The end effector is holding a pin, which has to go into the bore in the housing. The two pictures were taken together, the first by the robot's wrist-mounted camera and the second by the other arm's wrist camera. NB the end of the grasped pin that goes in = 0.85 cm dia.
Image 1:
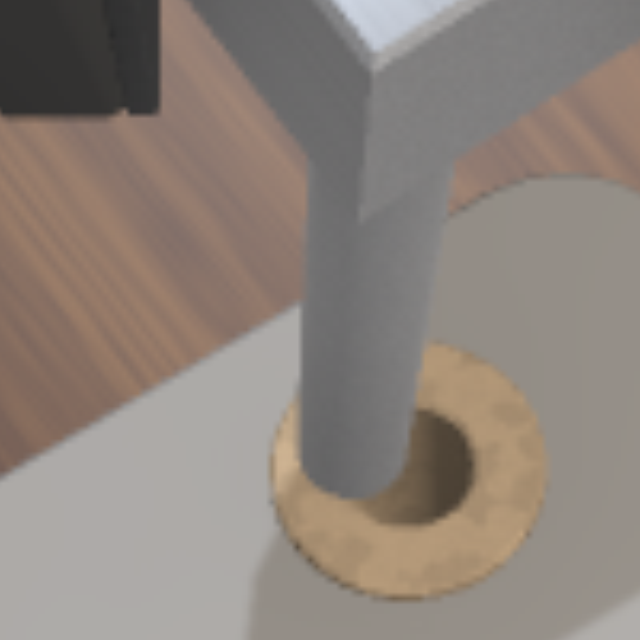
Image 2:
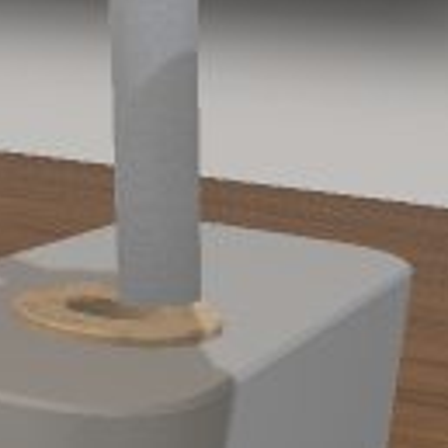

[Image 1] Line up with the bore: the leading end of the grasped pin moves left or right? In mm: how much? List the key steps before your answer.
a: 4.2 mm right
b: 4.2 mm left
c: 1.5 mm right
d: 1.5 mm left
Tip at (351, 447), bore at (407, 463)
Gap along the axis ≈ 0.9 mm
Pushed straight in, it lands at (352, 451)
Its miss has a component of 53.9 px left
Scale that way ≈ 12.91 px/mm
Offset = 53.9 / 12.91 = 4.2 mm
So: a
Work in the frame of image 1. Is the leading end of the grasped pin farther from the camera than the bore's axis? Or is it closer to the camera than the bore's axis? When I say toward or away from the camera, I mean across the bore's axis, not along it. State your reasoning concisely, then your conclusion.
Image 1: tip at (351, 447), bore at (407, 463)
Image 2: tip at (159, 298), bore at (118, 306)
Let g be the gap along the axis, d the offset away from image 1's camera, and s the offset to the right in image 1
s ≈ -4.2 mm
In image 1 it looks 1.6 mm out along the axis: 0.42 g + 0.91 d + 0.02 s = 1.6
In image 2 it looks 1.2 mm out along the axis: 0.97 g - 0.18 d - 0.14 s = 1.2
Solving: g = 0.9 mm, d = 1.4 mm
So: Farther
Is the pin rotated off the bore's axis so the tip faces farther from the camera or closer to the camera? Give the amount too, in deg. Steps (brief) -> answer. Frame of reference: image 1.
If it were straight, the pin would be seen about 25° from end-on
It's seen about 21° from end-on
Its rear end leans 25 - 21 = 4° closer to the camera, so its tip points farther from the camera
So: 4° farther
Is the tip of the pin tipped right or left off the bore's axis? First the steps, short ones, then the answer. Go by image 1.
Tip at (351, 447)
50 mm back along its center line: (385, 124)
If it were straight, that would be at (306, 67)
The difference has a component of 73.4 px right
At about 17.73 px/mm, that's 73.4 / 17.73 = 4.1 mm
Its rear end leans asin(4.1 / 50) = 5° that way, so its tip points left
So: Left
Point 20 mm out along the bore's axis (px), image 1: (399, 341)
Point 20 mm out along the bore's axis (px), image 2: (135, 110)
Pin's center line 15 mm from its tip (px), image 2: (156, 153)
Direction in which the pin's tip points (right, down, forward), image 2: [0.05, 0.97, 0.25]
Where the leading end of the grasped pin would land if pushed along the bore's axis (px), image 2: (158, 306)
